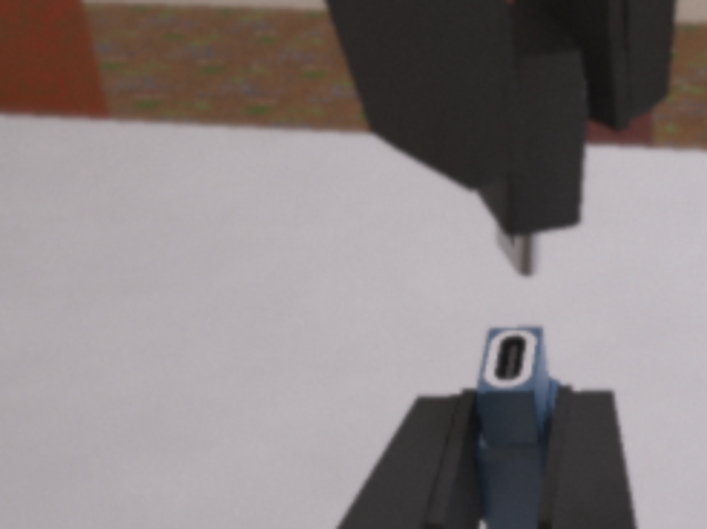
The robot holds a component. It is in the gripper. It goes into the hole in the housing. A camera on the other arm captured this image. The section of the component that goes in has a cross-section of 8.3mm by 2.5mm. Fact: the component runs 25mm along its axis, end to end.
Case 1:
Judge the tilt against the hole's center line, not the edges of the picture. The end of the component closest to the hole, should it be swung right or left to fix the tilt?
It should be swung right.
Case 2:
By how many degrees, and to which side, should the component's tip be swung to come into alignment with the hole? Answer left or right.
7 degrees, right
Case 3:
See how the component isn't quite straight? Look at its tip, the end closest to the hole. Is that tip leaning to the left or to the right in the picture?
Left
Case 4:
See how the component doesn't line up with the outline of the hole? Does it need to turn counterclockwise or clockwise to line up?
clockwise
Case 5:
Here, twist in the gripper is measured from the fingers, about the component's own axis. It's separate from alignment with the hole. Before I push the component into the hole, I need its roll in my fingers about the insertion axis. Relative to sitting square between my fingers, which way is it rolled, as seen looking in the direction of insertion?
Clockwise
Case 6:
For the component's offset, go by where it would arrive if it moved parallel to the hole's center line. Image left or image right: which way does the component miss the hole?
Image right
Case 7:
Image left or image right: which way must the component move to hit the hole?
Image left
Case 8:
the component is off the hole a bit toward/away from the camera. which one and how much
toward, 10 mm
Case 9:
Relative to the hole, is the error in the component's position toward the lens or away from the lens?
Toward the lens
